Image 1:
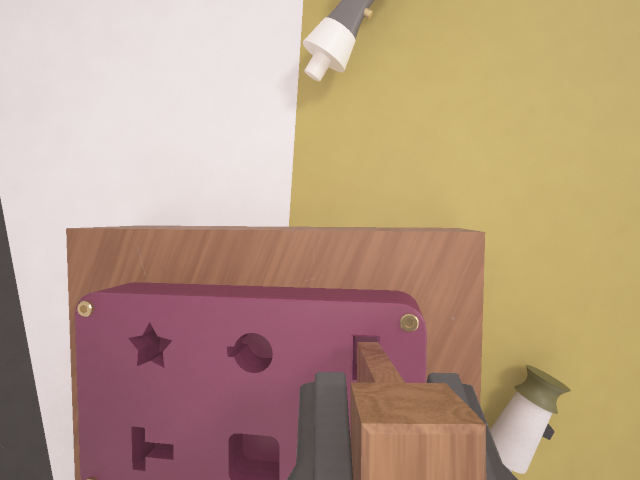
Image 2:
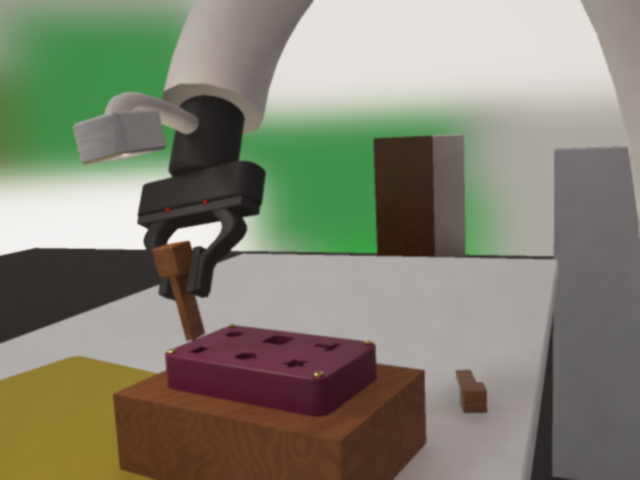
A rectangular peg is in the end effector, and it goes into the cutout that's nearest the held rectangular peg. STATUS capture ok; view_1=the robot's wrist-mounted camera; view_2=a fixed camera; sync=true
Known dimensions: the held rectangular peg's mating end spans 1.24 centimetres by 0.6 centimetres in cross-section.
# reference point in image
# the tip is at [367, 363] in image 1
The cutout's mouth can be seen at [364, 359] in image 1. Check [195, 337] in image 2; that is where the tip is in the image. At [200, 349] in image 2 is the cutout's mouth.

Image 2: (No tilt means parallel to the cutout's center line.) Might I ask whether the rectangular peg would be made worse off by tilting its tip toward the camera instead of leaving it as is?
Yes

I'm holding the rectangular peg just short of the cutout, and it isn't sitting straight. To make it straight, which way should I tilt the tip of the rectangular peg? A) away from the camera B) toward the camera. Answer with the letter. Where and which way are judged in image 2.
A

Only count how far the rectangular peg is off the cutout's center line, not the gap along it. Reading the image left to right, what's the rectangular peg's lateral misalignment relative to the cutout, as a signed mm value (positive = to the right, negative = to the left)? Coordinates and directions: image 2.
-2.2 mm

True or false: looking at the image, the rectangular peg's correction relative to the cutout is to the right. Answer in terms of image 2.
True

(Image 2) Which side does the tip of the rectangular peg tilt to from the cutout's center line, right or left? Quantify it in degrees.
10.4 degrees right

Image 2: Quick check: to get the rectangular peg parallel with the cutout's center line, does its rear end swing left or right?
right

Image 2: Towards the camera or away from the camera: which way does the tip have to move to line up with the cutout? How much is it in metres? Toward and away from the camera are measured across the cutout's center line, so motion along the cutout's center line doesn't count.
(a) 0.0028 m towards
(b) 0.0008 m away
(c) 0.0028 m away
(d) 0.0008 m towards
b

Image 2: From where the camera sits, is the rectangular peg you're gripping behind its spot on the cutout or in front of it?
In front
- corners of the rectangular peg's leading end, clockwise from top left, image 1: [357, 341], [377, 342], [377, 384], [356, 384]
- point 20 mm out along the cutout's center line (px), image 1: [361, 386]
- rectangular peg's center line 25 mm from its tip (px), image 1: [381, 393]
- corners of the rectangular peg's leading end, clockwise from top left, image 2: [186, 340], [198, 334], [205, 333], [193, 340]
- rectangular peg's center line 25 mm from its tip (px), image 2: [186, 300]
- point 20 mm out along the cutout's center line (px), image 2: [198, 319]
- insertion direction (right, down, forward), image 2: [0.04, 0.99, 0.14]
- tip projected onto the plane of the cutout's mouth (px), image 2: [196, 350]
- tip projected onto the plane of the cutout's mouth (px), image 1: [368, 353]
